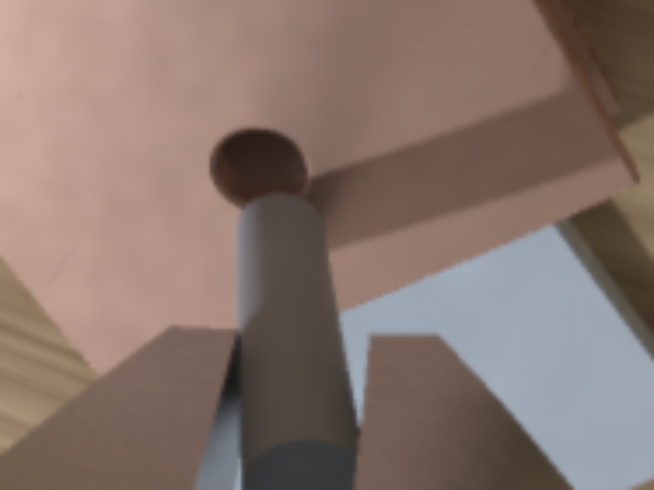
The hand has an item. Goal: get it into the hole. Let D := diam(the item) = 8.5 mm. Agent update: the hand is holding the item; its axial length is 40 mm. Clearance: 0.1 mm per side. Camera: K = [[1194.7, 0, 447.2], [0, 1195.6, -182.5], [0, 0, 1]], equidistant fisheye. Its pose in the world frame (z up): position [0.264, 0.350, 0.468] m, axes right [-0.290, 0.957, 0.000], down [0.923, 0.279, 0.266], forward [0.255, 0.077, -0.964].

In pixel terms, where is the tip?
(279,232)
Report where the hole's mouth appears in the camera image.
(260,171)
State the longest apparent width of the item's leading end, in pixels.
88 px
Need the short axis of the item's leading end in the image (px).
77 px
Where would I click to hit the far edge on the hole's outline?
(252,207)
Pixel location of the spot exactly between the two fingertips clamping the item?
(307,369)
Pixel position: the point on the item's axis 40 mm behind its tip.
(305,486)
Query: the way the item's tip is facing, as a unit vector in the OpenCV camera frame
[-0.17, -0.11, 0.98]
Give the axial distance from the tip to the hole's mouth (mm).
1.1 mm
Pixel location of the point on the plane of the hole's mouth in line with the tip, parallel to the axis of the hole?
(281,225)
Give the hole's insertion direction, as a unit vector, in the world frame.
[0.00, 0.00, -1.00]
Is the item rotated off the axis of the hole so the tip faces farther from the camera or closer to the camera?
Farther
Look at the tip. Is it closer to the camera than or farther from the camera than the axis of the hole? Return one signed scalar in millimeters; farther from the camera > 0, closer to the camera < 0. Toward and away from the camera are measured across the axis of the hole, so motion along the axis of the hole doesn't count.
5.7
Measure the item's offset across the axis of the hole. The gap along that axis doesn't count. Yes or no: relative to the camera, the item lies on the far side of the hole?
Yes
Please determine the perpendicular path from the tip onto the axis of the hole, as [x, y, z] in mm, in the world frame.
[-5.6, -3.3, 0.0]
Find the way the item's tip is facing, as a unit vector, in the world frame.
[0.20, -0.12, -0.97]
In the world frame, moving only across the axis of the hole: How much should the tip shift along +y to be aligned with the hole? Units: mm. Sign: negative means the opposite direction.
-3.3
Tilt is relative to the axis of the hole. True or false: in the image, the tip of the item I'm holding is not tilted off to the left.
False
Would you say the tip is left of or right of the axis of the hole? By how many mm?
Right, 3.1 mm
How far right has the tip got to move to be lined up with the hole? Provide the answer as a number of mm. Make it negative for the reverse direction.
-3.1
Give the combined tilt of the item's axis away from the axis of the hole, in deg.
13 degrees
